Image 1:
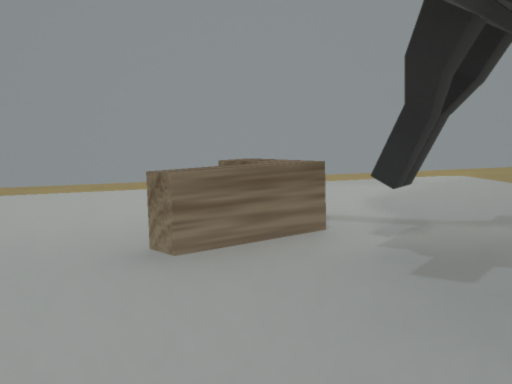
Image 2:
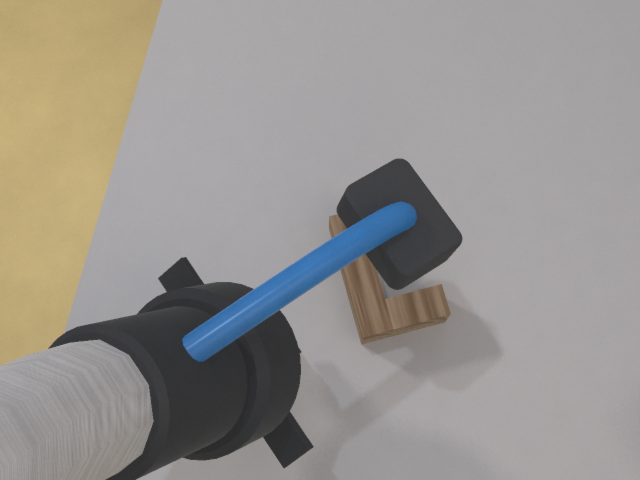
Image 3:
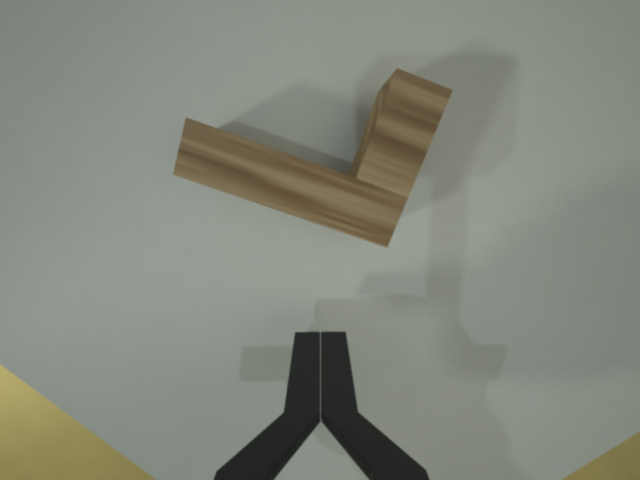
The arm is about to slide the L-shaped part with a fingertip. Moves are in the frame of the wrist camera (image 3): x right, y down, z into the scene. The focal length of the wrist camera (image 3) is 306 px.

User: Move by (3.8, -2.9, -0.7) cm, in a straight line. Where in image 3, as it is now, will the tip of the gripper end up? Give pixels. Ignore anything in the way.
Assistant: (423, 266)

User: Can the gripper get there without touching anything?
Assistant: Yes.
